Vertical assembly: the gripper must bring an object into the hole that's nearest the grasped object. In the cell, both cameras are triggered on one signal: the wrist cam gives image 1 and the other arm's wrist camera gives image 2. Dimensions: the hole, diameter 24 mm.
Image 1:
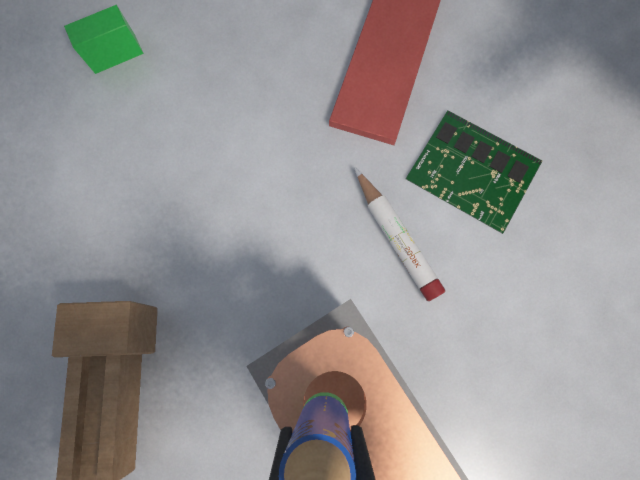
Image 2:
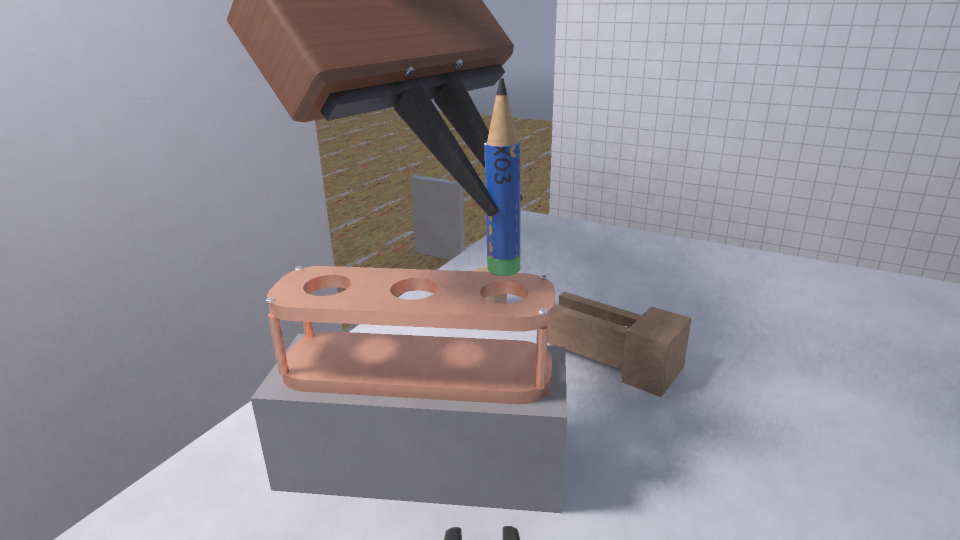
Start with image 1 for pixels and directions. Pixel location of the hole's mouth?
[334, 404]
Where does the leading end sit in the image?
[324, 416]
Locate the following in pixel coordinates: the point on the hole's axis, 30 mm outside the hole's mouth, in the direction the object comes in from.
[337, 417]
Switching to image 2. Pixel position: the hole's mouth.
[503, 291]
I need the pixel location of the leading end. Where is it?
[504, 270]
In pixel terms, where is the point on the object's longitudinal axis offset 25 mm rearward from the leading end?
[503, 222]
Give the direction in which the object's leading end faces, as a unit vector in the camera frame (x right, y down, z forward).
[0.03, 0.92, 0.39]
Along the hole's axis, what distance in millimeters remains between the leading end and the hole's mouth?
9.5 mm
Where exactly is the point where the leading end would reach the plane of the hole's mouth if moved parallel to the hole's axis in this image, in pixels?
[503, 287]
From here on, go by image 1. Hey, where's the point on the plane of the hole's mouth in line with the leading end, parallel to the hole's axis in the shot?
[324, 412]
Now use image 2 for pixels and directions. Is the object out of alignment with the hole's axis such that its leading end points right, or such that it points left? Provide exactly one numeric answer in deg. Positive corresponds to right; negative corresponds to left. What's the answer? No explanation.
0.8
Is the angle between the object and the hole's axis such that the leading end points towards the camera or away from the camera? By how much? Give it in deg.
2.6° towards
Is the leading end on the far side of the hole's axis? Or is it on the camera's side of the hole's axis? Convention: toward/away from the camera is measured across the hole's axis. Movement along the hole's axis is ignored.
Far side
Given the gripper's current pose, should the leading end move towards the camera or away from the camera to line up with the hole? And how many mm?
4.7 mm towards
